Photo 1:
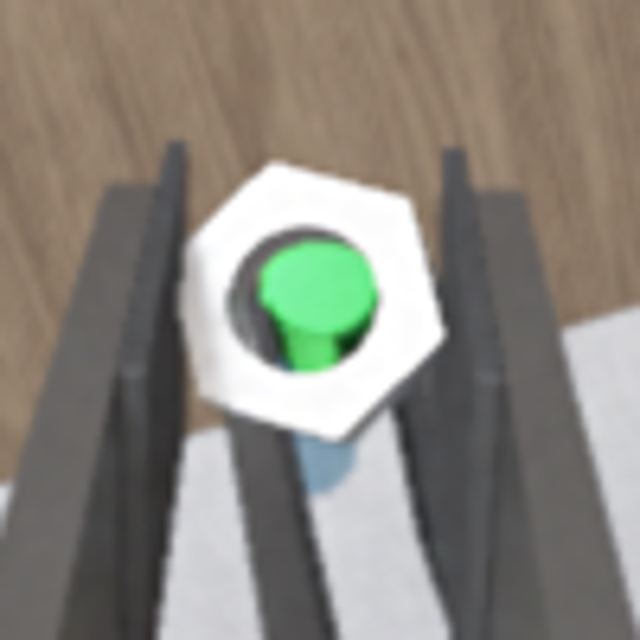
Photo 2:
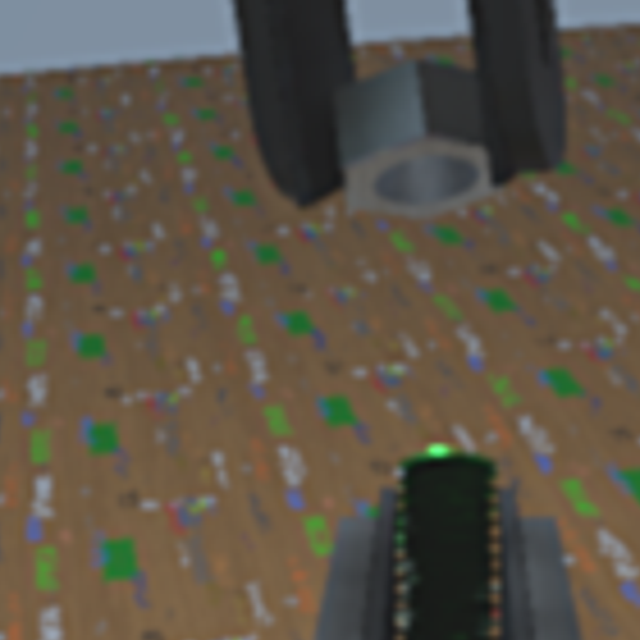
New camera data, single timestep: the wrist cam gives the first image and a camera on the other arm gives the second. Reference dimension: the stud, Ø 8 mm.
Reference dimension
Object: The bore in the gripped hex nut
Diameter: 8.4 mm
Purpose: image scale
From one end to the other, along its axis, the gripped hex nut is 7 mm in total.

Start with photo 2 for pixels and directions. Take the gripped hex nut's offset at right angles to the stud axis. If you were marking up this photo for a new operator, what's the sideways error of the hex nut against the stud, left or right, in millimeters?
Left, 2 mm

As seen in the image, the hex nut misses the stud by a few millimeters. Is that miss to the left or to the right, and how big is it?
To the left, 2 mm

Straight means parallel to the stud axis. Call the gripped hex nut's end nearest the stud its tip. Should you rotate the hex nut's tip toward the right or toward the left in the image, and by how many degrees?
Toward the left, 7°

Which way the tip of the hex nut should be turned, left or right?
It should be turned to the left.

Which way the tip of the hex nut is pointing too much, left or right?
It points too much to the right.

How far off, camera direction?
6 mm too close to the camera.
